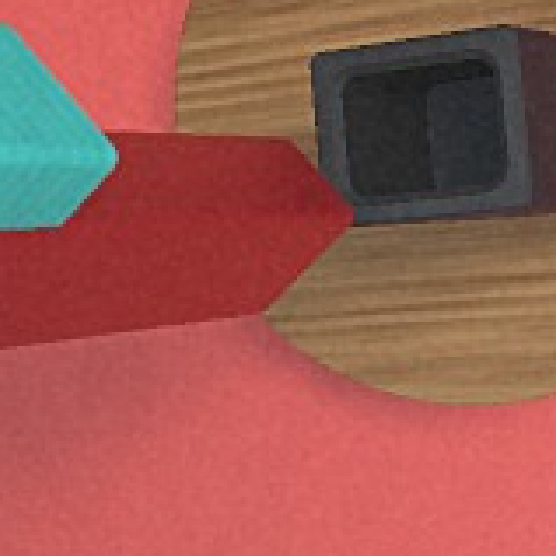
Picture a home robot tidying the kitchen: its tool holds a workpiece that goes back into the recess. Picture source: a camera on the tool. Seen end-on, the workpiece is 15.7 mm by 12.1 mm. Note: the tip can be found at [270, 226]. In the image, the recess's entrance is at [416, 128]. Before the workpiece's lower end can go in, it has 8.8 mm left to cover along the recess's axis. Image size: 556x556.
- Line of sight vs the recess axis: 20 degrees
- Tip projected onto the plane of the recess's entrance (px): [305, 224]
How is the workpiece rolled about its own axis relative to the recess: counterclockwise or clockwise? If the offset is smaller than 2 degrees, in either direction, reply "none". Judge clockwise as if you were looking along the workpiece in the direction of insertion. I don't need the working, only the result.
Counterclockwise
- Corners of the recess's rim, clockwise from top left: [336, 77], [488, 55], [500, 182], [347, 199]
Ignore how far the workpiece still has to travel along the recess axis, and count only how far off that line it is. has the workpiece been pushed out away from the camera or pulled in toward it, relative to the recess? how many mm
pushed out away from the camera, 12 mm
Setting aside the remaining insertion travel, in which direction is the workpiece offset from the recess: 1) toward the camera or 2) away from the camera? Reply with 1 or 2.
2
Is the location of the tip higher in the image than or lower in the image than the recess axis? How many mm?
Lower, 10 mm
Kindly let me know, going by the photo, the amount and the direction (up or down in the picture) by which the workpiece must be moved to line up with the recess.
Up, 10 mm
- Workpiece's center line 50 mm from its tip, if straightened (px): [20, 239]
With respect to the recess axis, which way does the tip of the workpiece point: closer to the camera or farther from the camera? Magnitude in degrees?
Farther, 1 degree
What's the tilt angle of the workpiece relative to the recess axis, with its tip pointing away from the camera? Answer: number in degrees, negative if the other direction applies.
+1
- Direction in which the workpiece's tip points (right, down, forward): [0.55, -0.05, 0.83]
